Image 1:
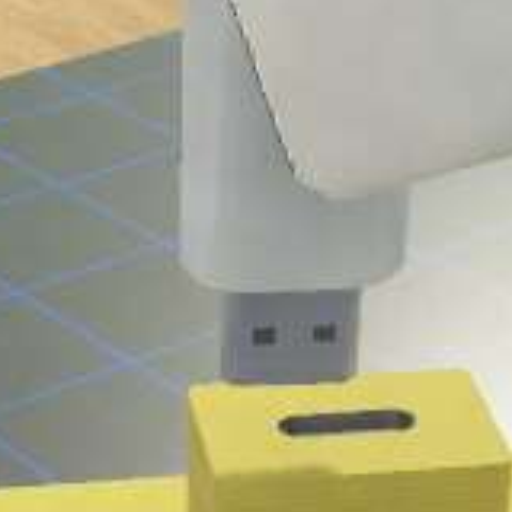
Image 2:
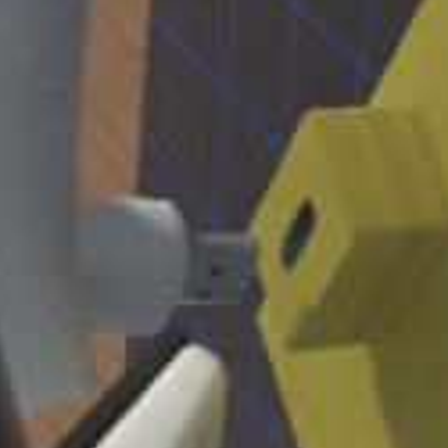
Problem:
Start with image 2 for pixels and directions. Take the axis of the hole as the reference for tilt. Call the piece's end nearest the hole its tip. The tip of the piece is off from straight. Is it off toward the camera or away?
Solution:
toward

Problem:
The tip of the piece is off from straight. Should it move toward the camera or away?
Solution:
away

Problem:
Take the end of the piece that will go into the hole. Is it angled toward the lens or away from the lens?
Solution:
Toward the lens

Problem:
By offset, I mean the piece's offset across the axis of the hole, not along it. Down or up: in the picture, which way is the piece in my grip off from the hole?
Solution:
down

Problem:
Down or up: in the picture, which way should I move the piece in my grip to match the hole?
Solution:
up

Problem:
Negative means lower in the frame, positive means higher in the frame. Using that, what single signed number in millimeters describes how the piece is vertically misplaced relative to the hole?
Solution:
-2.4 mm

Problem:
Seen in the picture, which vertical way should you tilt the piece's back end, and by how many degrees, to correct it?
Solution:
Down, 5.4°

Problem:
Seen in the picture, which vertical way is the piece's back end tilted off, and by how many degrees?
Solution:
Up, 5.4°

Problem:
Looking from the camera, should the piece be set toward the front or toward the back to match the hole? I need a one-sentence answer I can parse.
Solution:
It should be set toward the front.

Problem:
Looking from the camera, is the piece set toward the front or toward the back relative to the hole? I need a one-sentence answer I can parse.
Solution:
It is set toward the back.
